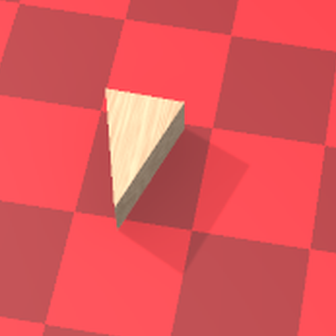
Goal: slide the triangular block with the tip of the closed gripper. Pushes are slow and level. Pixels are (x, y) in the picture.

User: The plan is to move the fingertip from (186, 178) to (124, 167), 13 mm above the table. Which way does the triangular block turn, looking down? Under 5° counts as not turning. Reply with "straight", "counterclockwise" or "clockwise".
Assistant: clockwise
